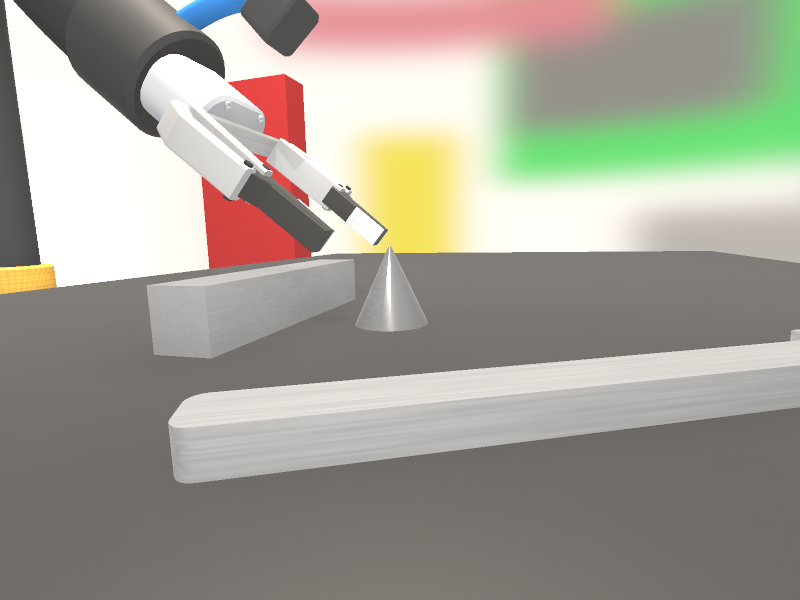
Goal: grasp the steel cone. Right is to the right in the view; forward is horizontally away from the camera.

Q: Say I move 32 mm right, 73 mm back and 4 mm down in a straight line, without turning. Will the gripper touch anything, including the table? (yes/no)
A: no
